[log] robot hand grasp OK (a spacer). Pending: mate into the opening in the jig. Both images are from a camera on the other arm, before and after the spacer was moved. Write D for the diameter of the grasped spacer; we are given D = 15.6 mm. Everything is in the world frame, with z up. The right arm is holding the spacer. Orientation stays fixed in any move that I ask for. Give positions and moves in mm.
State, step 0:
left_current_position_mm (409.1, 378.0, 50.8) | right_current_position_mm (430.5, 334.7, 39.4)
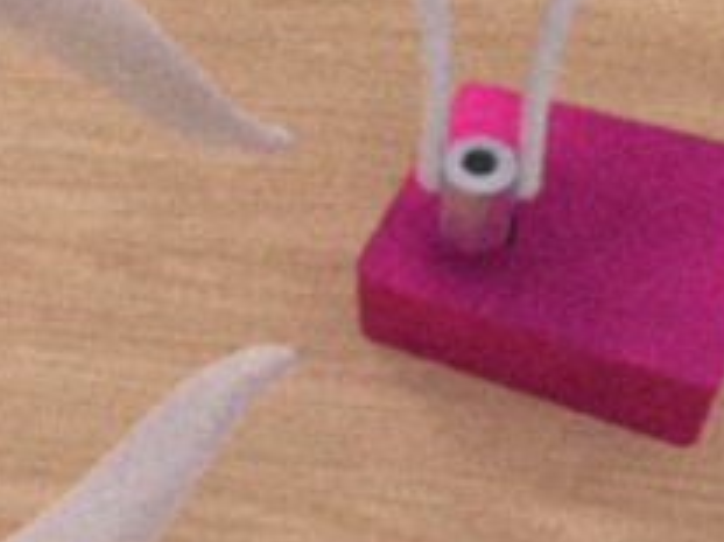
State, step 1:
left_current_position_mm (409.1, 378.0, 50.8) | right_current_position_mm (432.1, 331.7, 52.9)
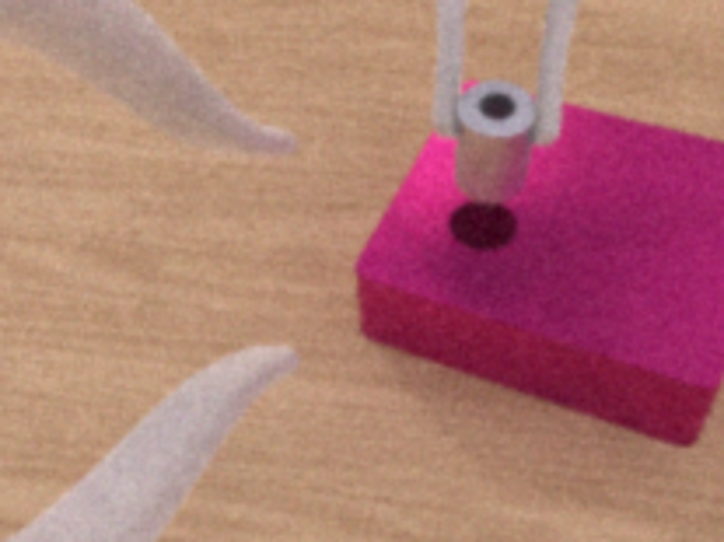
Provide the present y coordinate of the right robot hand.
331.7 mm
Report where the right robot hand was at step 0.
(430.5, 334.7, 39.4)
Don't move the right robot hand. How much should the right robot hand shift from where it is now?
(0.0, 0.0, 0.0)
